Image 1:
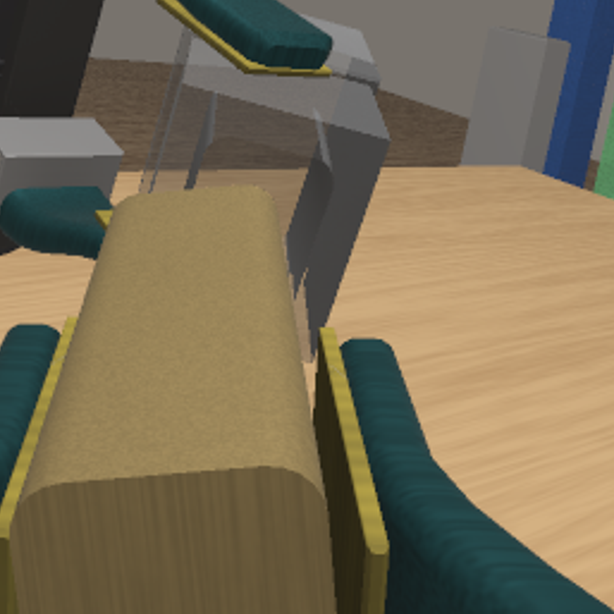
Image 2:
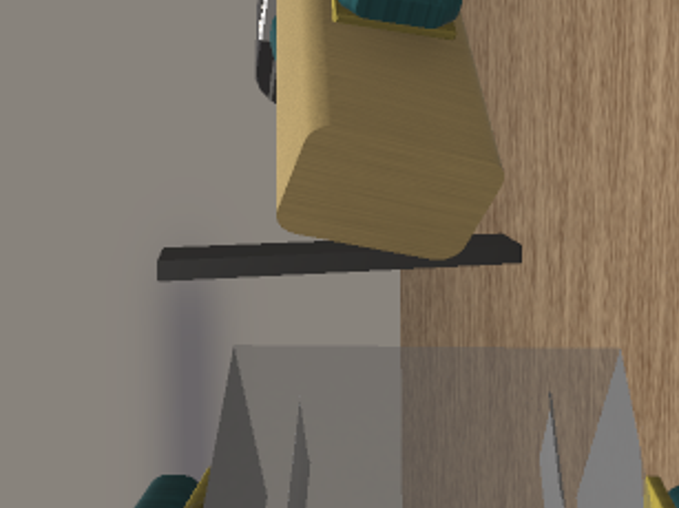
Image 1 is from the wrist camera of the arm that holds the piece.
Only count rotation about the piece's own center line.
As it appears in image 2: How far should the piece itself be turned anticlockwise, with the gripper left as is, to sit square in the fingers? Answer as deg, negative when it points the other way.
7.9
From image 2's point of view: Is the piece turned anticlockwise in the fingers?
no
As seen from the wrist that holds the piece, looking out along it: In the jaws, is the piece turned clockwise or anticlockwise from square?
anticlockwise
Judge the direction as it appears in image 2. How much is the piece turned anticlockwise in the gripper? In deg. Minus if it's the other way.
-7.9
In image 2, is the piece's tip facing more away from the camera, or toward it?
toward
